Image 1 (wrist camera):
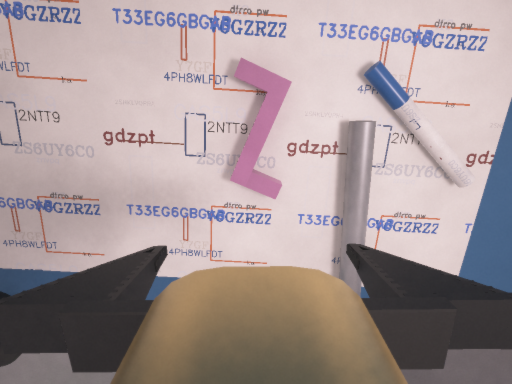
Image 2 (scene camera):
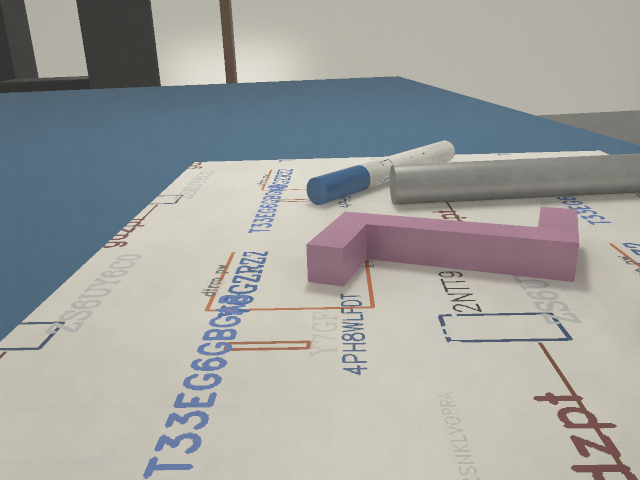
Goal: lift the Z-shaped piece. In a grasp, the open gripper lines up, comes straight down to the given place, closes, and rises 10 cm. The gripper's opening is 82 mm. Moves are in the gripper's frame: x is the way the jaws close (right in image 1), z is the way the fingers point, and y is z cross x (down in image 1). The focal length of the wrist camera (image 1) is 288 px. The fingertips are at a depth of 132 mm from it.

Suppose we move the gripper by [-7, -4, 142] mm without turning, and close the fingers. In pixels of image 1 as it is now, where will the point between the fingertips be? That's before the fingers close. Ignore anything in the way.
[248, 172]

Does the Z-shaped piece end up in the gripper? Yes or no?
Yes
